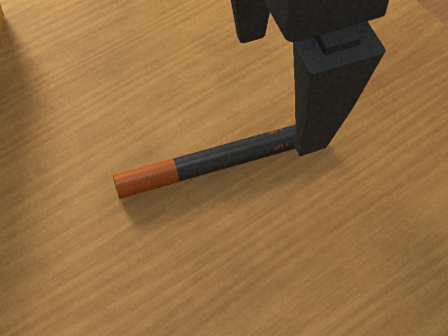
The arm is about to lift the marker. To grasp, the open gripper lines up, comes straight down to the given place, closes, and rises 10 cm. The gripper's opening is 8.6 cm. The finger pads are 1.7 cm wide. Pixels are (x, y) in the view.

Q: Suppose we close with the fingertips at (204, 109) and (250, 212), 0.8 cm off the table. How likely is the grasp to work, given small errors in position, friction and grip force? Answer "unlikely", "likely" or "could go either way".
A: likely
